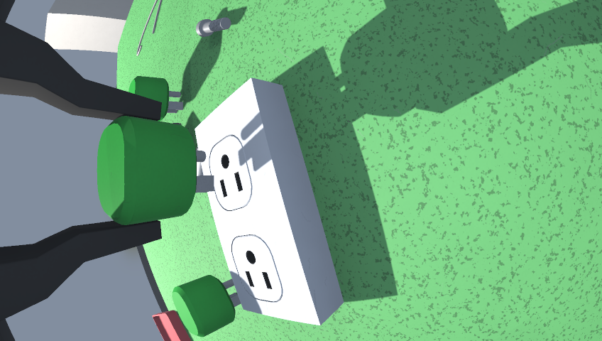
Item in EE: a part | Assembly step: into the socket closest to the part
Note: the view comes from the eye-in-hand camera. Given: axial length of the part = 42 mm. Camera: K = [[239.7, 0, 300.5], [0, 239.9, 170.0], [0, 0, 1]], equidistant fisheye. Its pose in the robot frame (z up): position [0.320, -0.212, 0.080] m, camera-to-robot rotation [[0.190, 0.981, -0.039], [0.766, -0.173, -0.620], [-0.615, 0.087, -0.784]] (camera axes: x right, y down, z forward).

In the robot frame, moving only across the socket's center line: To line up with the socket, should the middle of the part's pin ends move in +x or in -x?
+x
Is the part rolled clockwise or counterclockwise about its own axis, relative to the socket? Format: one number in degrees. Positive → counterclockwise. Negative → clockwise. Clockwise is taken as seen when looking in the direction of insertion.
-17
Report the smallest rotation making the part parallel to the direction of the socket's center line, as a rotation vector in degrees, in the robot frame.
[14, 2, 0]
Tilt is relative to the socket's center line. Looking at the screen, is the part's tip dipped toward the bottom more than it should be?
Yes
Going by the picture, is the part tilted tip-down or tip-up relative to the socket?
tip-down
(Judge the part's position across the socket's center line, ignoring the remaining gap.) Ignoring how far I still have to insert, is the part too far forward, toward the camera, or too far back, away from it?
It's too far back.
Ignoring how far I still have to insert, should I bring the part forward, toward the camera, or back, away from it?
I should bring it forward.
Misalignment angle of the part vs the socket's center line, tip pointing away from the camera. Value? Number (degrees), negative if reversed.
14
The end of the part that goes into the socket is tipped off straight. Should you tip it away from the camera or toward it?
toward
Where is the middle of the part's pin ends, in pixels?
(203, 170)
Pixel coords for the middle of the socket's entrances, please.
(227, 174)
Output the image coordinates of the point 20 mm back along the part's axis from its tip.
(164, 170)
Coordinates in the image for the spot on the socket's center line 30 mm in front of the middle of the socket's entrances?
(165, 181)
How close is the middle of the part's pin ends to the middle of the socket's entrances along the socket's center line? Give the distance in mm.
11.7 mm
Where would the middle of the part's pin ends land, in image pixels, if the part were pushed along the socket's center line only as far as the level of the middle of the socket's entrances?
(225, 168)
